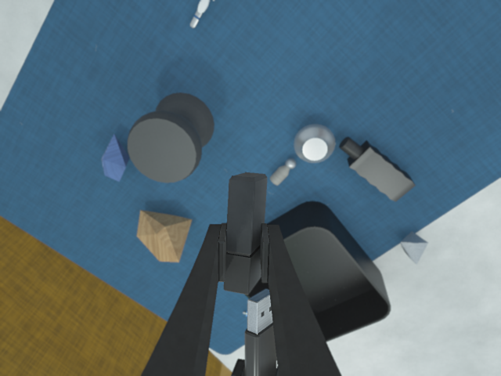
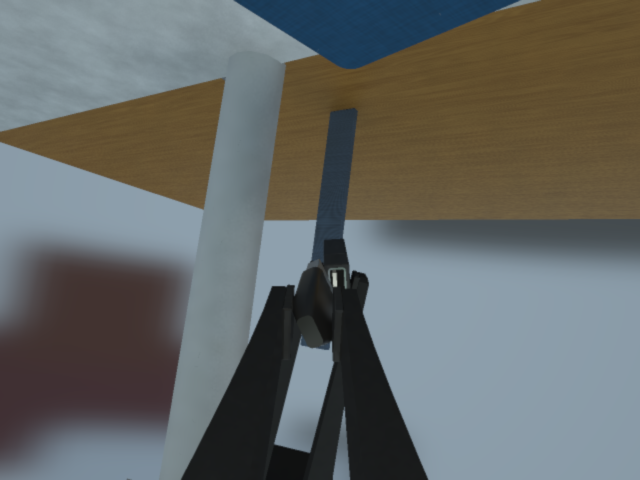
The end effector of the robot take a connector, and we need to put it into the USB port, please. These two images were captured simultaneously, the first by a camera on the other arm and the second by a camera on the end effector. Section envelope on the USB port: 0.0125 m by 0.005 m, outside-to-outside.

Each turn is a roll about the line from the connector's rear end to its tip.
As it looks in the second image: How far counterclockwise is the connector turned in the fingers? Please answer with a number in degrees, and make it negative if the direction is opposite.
26
